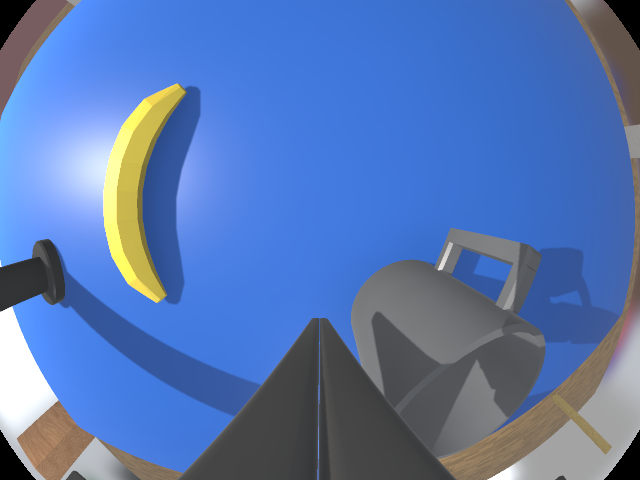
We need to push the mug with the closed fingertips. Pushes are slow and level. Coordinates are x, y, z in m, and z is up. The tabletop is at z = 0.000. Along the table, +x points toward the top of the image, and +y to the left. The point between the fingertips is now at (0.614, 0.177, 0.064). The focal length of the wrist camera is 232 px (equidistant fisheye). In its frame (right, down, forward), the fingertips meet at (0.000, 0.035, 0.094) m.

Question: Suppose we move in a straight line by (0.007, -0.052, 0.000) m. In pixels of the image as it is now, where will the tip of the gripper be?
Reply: (435, 303)

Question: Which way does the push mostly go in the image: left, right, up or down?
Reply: right

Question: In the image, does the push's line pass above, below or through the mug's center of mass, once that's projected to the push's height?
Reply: Above it

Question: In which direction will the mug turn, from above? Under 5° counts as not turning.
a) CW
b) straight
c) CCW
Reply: a

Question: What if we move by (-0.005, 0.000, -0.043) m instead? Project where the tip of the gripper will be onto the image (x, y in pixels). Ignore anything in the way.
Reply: (320, 295)

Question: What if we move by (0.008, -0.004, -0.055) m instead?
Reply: (326, 269)
